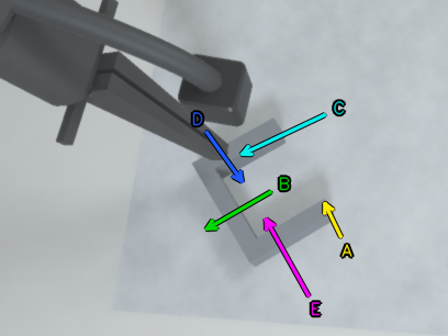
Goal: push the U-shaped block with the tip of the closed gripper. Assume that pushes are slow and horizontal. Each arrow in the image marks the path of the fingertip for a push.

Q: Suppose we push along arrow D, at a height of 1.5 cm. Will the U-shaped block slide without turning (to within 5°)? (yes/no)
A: yes

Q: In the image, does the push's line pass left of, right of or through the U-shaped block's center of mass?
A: Through it

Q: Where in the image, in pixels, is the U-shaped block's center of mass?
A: (254, 198)

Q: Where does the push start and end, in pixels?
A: From (206, 132) to (241, 181)
